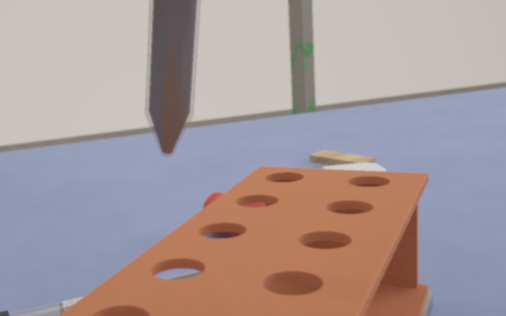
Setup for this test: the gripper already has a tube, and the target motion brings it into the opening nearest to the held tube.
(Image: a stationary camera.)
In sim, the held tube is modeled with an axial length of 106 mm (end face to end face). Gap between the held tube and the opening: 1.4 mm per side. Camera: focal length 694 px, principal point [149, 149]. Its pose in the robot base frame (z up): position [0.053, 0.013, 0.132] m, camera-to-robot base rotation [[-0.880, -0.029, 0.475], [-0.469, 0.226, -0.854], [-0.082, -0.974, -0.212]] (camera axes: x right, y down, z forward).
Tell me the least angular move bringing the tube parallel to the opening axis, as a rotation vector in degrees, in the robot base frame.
[4, 10, 0]
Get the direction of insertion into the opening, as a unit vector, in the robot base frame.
[0.00, 0.00, -1.00]
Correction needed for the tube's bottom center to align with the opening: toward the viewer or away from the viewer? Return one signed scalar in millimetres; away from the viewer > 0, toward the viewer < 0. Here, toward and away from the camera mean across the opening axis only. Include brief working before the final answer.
Bottom at [166, 154], opening at [177, 268]
Gap along the axis ≈ 34.2 mm
Pushed straight in, it lands at [176, 272]
Its miss has a component of 3.7 px toward the viewer
Scale that way ≈ 1.36 px/mm
Offset = 3.7 / 1.36 = 2.7 mm
Answer: 2.7
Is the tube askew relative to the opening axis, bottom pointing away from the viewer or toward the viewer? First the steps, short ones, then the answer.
If it were straight, the tube would be seen about 77° from end-on
It's seen about 69° from end-on
Its rear end leans 77 - 69 = 8° toward the viewer, so its bottom points away from the viewer
Answer: Away
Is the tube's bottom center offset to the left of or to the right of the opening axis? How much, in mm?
Left, 0.5 mm
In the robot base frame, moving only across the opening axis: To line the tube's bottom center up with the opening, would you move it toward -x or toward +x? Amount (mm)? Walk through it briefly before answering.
Move to the right ≈ 0.5 mm, along [-0.89, -0.46, 0.00]
Move away from the viewer ≈ 2.7 mm, along [0.46, -0.89, 0.00]
x: 0.5 × -0.89 + 2.7 × 0.46 = 0.8 mm
Answer: +x, 0.8 mm
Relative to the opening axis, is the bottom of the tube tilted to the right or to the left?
Left
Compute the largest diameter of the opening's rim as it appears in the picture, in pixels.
55 px
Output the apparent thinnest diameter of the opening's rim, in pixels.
21 px
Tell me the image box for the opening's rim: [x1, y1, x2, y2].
[150, 258, 205, 279]
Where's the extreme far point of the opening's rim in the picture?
[177, 258]
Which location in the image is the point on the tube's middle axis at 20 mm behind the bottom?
[170, 83]
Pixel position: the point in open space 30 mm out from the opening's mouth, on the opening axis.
[169, 166]
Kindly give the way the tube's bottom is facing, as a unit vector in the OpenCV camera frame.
[-0.04, 0.93, 0.36]
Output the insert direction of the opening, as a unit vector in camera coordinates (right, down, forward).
[0.08, 0.97, 0.21]
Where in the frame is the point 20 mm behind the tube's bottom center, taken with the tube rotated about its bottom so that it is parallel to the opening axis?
[161, 81]
